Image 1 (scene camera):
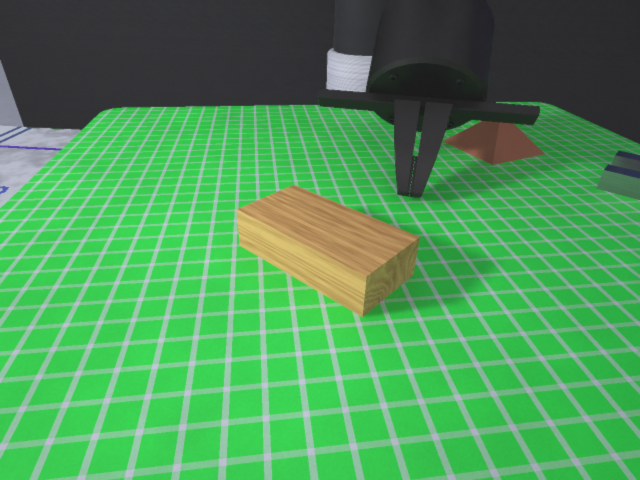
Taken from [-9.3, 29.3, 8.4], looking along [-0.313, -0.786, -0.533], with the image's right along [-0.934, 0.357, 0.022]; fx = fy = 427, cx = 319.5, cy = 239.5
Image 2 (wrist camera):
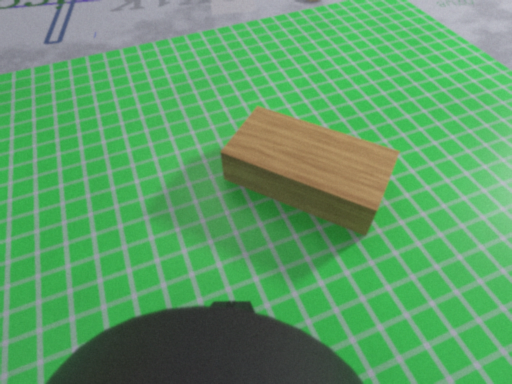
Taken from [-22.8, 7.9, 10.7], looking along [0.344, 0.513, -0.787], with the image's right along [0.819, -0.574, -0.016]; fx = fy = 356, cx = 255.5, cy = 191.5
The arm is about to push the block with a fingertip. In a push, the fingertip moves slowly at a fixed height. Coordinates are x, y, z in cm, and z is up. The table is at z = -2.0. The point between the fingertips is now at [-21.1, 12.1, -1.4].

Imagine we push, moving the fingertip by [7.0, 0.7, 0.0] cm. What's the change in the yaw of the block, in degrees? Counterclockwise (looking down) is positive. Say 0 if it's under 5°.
20
